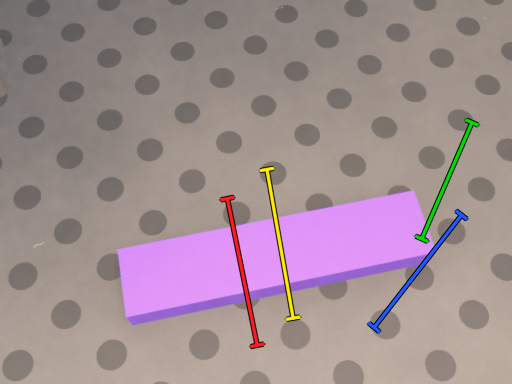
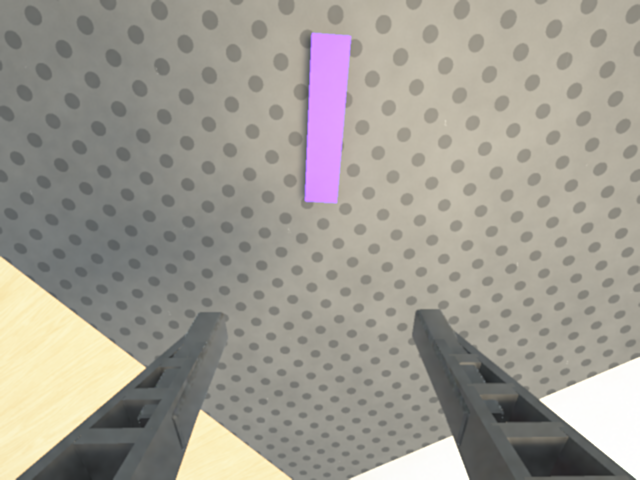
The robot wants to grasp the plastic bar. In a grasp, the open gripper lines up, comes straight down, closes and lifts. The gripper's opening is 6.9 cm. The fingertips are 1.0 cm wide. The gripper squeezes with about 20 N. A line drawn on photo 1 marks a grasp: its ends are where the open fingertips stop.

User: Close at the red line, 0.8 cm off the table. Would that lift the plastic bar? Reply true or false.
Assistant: true
